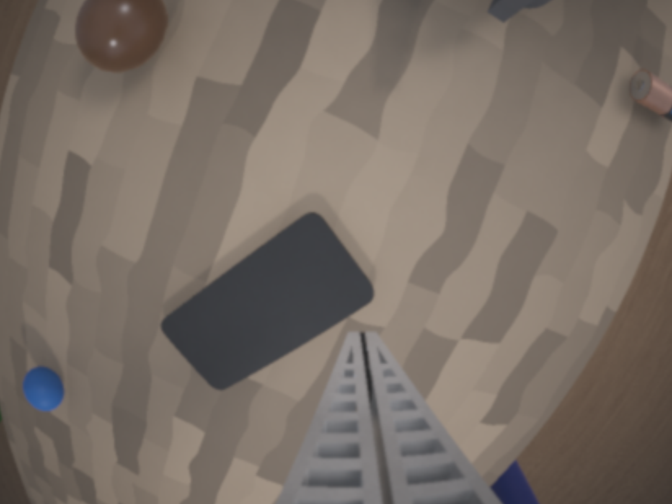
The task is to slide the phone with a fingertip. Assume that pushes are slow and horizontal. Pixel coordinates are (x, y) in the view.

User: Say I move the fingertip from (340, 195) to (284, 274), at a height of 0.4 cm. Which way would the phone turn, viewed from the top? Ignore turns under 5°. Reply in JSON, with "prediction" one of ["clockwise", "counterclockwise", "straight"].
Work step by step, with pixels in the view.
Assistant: In the view, it goes mostly down.
The center of mass is at (259, 312).
The push's line passes through the center of mass.
Pushing down, through the center of mass, slides it with almost no turn.
Answer: {"prediction": "straight"}
